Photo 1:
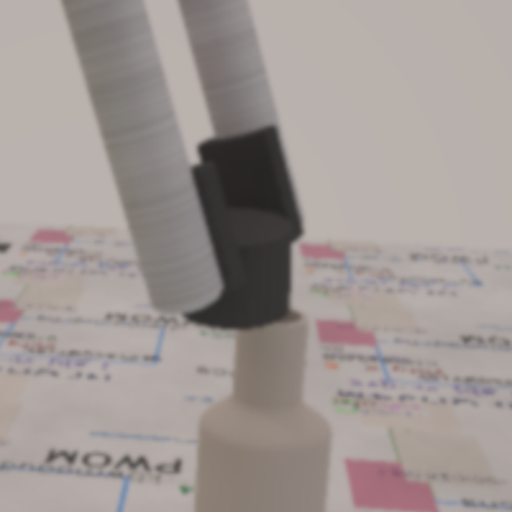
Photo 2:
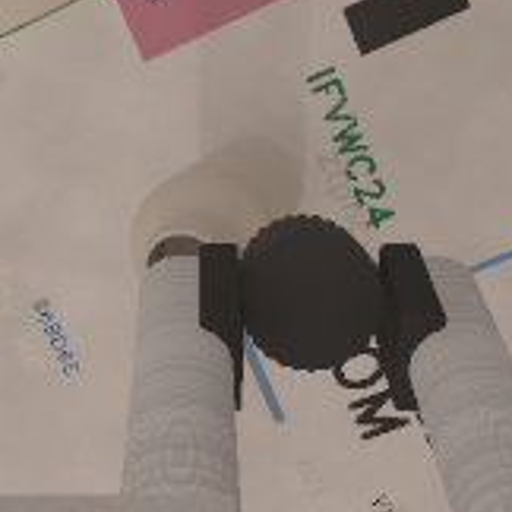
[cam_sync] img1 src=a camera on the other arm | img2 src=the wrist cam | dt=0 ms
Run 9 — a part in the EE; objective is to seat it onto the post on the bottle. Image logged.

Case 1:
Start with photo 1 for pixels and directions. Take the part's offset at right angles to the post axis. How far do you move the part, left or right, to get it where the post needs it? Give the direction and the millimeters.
7.0 mm right
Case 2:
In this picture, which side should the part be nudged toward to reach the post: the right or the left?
It should be nudged toward the right.
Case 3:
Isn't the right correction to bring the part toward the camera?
No
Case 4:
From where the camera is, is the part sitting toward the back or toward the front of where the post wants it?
front
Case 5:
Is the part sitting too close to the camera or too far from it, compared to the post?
Too close
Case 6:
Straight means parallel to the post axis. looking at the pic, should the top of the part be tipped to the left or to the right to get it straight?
right
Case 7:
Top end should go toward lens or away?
away
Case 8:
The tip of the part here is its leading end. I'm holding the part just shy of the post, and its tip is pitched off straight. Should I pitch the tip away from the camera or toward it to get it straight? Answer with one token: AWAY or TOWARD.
TOWARD
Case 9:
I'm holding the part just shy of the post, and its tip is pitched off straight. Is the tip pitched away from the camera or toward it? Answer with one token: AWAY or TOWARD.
AWAY
